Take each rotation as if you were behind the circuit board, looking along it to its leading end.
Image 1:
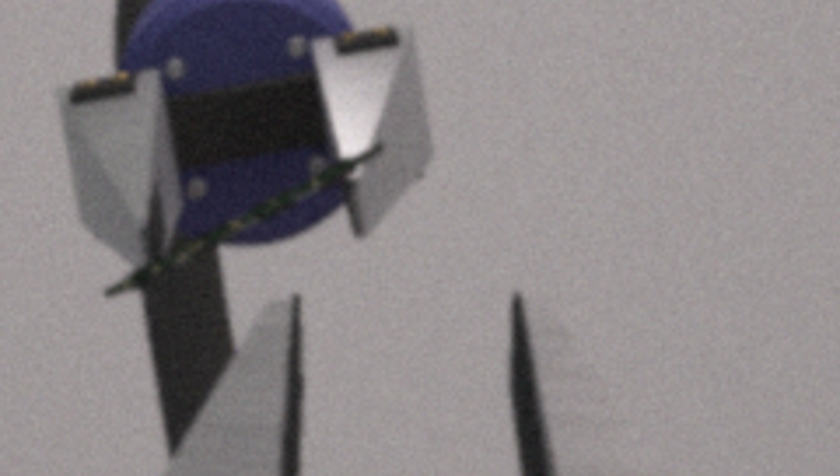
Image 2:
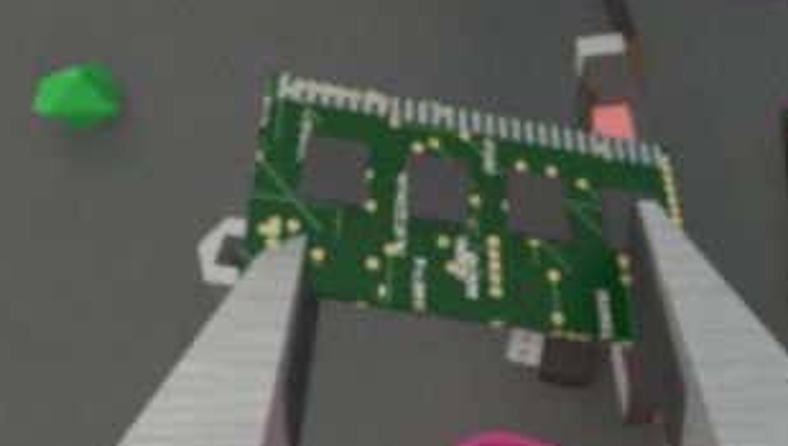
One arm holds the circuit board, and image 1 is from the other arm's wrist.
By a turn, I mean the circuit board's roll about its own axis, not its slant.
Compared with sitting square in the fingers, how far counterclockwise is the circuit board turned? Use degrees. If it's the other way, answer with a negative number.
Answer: -17
